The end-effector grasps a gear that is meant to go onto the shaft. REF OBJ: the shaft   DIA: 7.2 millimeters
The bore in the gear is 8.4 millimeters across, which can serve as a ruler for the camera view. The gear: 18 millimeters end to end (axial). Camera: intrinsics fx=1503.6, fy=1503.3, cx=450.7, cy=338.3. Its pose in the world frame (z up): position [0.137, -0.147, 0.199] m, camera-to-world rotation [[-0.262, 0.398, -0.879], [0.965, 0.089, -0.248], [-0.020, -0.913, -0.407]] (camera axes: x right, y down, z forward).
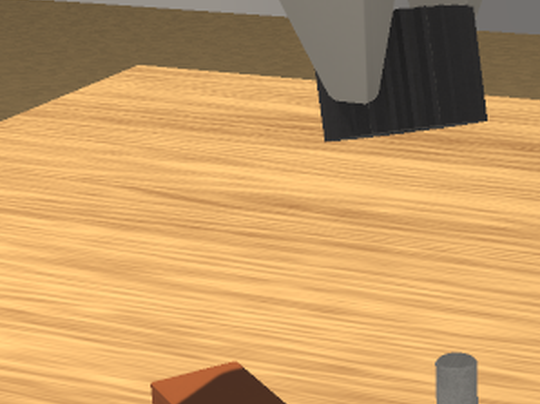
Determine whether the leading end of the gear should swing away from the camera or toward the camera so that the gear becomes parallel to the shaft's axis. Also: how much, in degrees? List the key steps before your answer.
If it were straight, the gear would be seen about 74° from end-on
It's seen about 91° from end-on
Its top leans 91 - 74 = 17° away from the camera, so its leading end points toward the camera
Final answer: Away, 17°
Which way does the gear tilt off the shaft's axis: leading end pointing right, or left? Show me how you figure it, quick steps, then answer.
Leading end at (406, 131)
10 mm back along its center line: (397, 67)
If it were straight, that would be at (404, 68)
The difference has a component of 6.5 px left
At about 6.41 px/mm, that's 6.5 / 6.41 = 1.0 mm
Its top leans asin(1.0 / 10) = 6° that way, so its leading end points right
Final answer: Right
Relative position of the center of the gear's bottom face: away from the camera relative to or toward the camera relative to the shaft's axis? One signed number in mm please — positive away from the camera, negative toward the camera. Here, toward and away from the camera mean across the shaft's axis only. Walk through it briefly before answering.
Leading end at (406, 131), shaft at (456, 360)
Gap along the axis ≈ 40.9 mm
Pushed straight on, it lands at (414, 366)
Its miss has a component of 4.9 px toward the camera
Scale that way ≈ 2.48 px/mm
Offset = 4.9 / 2.48 = 2.0 mm
Final answer: -2.0
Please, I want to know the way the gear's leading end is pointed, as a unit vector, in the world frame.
[0.26, 0.18, -0.95]
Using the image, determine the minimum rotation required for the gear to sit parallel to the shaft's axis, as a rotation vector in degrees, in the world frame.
[-11, 15, 0]
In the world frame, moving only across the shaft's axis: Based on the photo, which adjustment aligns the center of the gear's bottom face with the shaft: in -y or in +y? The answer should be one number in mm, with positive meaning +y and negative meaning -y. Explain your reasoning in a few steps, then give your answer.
Move right ≈ 7.2 mm, along [-0.28, 0.96, 0.00]
Move away from the camera ≈ 2.0 mm, along [-0.96, -0.28, 0.00]
y: 7.2 × 0.96 + 2.0 × -0.28 = 6.4 mm
Final answer: 6.4
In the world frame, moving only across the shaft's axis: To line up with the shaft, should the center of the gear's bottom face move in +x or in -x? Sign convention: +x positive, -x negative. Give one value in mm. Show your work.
Move right ≈ 7.2 mm, along [-0.28, 0.96, 0.00]
Move away from the camera ≈ 2.0 mm, along [-0.96, -0.28, 0.00]
x: 7.2 × -0.28 + 2.0 × -0.96 = -3.9 mm
Final answer: -3.9
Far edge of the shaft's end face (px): (455, 352)
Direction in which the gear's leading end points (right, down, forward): [0.13, 0.99, 0.11]
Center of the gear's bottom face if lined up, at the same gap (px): (451, 126)
